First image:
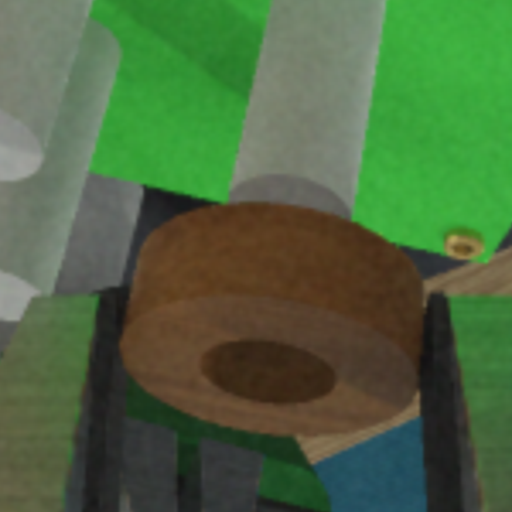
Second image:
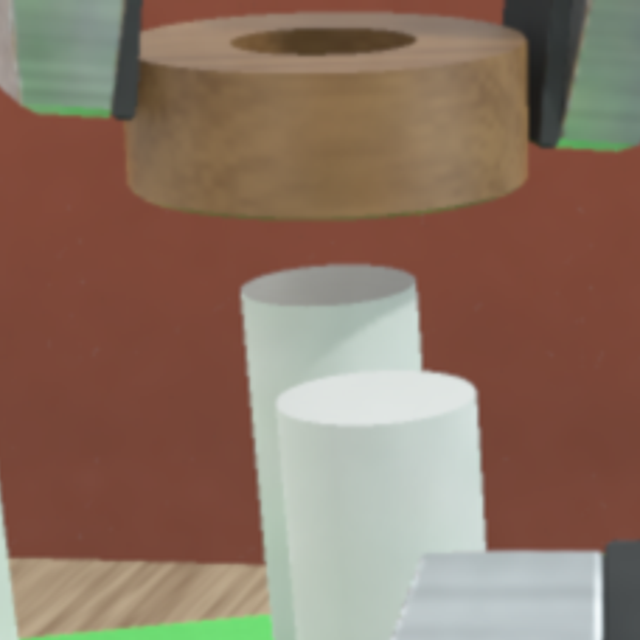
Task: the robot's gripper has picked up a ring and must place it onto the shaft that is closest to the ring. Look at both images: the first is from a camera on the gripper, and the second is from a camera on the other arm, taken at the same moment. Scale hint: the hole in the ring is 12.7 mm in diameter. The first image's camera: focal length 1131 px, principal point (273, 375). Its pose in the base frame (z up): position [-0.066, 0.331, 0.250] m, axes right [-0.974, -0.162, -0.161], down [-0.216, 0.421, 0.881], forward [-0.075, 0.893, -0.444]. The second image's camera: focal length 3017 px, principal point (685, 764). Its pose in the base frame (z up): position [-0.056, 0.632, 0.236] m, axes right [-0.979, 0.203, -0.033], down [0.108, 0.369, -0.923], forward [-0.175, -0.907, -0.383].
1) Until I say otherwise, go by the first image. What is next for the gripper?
Shift the ring 1.1 mm toward the camera. Then slide it straight on.
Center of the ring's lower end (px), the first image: (280, 285)
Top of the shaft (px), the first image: (289, 213)
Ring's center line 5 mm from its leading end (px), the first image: (274, 331)
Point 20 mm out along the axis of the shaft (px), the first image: (254, 396)
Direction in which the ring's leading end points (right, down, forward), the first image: [0.13, -0.89, 0.44]
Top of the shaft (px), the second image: (328, 285)
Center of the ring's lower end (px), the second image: (329, 180)
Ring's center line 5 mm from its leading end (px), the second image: (326, 107)
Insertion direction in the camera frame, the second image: [0.03, 0.92, 0.38]
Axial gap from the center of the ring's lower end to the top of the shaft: 7.5 mm
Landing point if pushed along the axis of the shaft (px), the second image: (338, 288)
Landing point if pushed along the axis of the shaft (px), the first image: (292, 220)
